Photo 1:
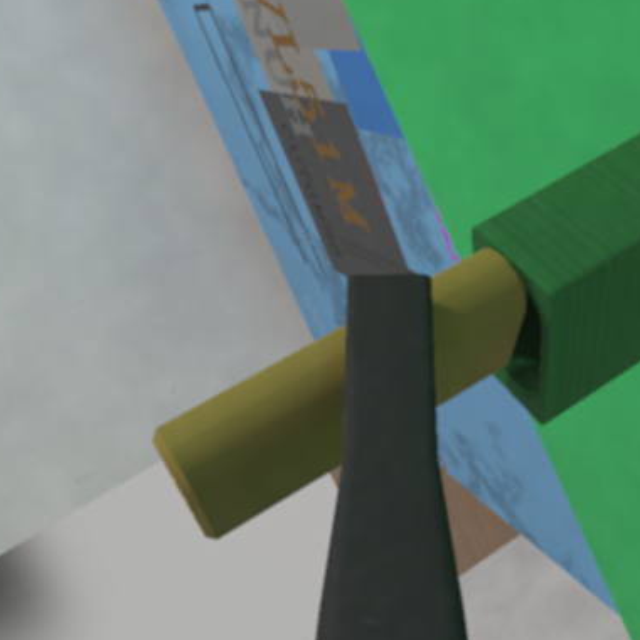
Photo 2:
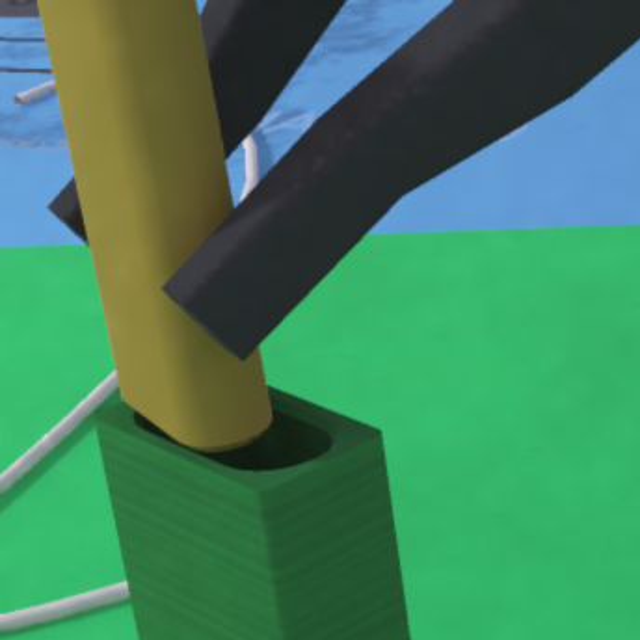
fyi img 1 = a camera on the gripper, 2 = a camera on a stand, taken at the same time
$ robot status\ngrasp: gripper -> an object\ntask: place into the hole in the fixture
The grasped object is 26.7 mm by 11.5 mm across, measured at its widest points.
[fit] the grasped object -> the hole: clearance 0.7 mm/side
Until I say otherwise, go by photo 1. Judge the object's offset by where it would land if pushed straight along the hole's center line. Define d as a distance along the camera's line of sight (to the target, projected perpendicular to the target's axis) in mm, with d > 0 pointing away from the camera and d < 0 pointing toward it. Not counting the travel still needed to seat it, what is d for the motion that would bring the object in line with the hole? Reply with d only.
3
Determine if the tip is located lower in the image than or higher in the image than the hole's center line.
Higher
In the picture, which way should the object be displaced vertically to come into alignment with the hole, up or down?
Down
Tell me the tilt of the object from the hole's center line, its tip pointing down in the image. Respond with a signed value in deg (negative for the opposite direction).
+1
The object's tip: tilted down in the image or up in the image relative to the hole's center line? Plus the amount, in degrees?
Down, 1°
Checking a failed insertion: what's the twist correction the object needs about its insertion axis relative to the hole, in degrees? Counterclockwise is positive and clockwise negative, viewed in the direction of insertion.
12°
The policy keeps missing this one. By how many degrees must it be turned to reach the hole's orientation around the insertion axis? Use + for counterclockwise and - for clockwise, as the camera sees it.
12°
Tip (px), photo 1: (500, 307)
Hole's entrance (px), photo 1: (509, 332)
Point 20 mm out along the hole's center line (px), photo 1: (405, 396)
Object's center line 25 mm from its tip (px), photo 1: (363, 385)
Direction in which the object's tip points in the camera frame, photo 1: [0.83, -0.47, 0.29]
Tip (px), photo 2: (197, 414)
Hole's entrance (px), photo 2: (234, 424)
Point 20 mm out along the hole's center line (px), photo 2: (207, 266)
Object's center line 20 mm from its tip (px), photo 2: (166, 257)
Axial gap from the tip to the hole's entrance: 1 mm
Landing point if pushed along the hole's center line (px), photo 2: (198, 418)
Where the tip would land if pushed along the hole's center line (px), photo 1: (502, 305)
